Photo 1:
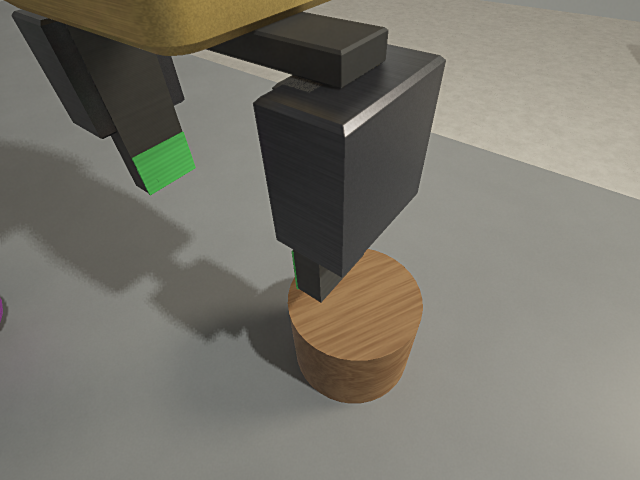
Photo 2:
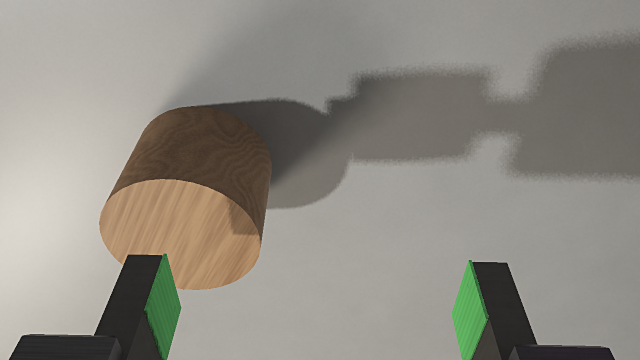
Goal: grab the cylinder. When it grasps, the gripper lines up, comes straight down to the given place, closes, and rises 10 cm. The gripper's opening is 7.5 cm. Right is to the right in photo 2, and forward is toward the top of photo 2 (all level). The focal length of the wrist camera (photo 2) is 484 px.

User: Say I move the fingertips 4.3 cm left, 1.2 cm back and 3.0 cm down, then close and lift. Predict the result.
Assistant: It's held firmly, and lifts cleanly.
